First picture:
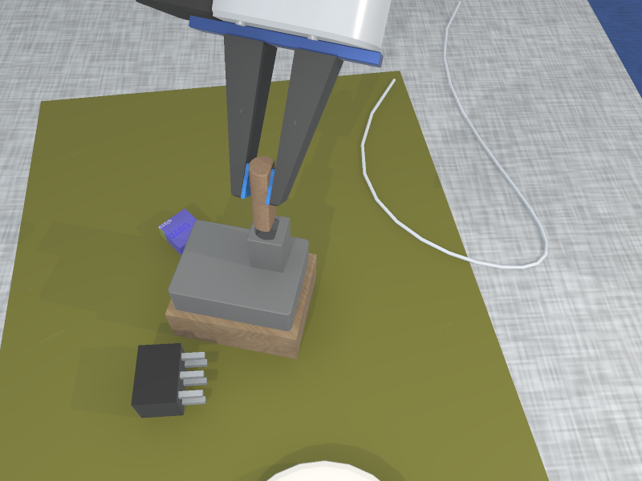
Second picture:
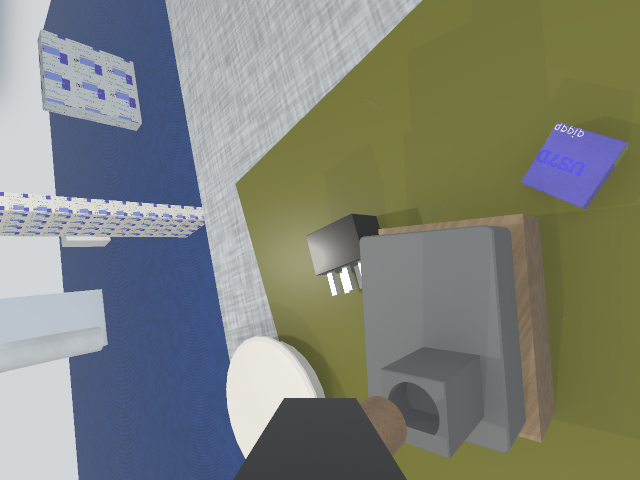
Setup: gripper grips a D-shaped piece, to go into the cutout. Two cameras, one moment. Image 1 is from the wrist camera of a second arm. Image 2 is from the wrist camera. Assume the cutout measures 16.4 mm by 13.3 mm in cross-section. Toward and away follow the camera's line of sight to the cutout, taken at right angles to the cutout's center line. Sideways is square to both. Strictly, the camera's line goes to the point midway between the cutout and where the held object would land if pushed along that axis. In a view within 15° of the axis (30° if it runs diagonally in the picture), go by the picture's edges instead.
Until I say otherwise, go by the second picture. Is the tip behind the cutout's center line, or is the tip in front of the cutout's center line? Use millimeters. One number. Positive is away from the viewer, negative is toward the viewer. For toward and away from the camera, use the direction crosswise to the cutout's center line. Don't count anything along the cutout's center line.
2.5

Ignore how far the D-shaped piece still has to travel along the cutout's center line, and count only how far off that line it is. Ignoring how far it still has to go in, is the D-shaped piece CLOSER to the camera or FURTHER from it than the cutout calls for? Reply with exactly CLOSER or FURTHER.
FURTHER

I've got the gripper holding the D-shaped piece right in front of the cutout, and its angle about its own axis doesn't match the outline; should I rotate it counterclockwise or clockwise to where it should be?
Rotate it 4.1° counterclockwise.

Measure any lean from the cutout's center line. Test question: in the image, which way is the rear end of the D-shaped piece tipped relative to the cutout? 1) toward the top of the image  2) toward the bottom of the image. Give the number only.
2

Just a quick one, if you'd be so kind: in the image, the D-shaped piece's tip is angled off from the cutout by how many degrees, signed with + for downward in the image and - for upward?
-3.0°

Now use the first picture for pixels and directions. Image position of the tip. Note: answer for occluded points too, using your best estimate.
(265, 222)

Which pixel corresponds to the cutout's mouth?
(268, 228)

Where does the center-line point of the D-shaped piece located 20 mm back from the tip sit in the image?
(264, 198)

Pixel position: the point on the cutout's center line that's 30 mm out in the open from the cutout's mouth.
(265, 196)

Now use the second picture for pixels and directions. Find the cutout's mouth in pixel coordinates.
(412, 410)

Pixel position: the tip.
(383, 422)

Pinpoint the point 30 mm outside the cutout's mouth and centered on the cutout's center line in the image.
(350, 459)

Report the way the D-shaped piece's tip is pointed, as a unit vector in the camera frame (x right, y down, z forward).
[0.61, 0.00, 0.79]

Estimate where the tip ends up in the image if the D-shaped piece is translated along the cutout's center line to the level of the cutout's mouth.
(402, 407)

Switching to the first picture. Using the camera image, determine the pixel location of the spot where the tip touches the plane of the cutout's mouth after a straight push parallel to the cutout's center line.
(267, 233)
